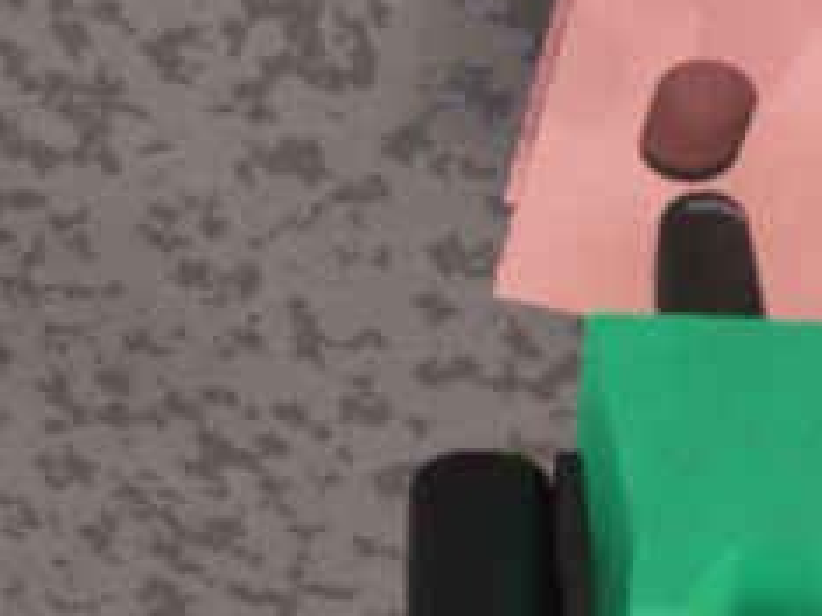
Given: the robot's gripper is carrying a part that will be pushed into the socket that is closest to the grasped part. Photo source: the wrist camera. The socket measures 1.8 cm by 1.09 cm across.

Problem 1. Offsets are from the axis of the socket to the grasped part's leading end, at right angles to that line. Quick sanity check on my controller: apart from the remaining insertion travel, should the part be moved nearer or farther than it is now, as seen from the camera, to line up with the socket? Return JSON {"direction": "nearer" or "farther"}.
{"direction": "nearer"}
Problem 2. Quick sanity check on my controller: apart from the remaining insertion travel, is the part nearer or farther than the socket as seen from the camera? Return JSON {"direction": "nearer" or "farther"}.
{"direction": "farther"}
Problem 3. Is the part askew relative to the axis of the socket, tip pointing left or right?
left
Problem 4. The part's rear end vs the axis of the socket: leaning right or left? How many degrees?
right, 5 deg
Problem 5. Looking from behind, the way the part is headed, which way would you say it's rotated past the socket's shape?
Counterclockwise.
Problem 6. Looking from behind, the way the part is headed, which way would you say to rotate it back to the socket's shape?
Clockwise.
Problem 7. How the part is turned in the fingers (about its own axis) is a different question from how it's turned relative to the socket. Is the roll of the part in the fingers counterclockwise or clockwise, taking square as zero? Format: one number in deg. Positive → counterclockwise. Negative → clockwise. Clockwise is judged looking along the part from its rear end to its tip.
0
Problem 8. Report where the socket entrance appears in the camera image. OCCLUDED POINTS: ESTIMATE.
(696, 122)
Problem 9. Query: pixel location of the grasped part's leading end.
(698, 247)
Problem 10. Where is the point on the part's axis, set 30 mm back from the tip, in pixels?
(739, 525)
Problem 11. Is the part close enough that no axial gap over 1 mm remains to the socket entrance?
no
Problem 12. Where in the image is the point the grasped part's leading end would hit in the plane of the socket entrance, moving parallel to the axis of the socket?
(695, 144)
